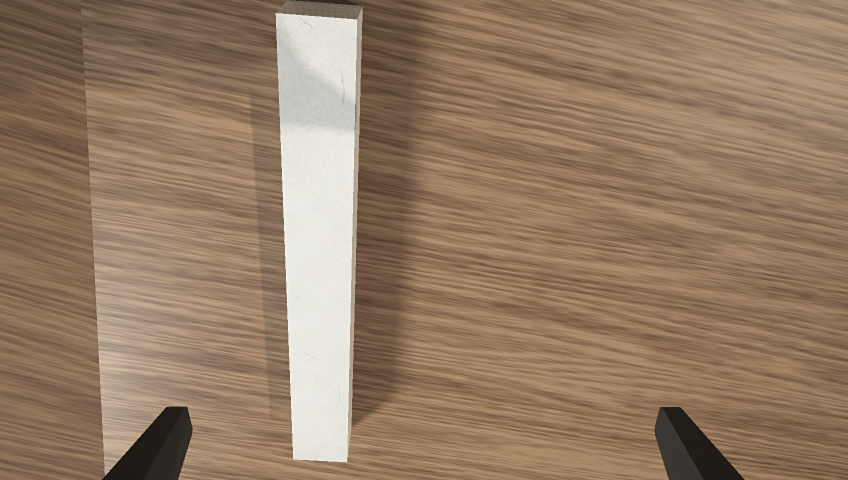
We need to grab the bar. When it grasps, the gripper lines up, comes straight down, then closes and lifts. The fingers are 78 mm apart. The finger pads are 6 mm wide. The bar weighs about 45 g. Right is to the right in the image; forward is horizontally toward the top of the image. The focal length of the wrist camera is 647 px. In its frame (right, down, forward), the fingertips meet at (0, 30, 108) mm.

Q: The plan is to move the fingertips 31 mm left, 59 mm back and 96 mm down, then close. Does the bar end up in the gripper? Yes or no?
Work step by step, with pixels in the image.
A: Open fingertips: (219, 332) and (448, 333)
Their height above the table: 4 mm
Way in: clear.
The fingers overlap it by 12 mm from their tips.
Width at the pads: 19 mm
Once gripped, the pads press on it head-on.
Weight: about 45 g
Center of mass: (322, 269), 29 mm horizontally from the middle of where it's gripped
The pads can hold that.
Answer: Yes

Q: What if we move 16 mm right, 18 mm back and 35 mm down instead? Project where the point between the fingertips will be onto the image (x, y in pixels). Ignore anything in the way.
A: (493, 357)

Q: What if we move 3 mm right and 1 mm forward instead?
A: (442, 414)

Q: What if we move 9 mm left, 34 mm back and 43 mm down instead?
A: (389, 388)
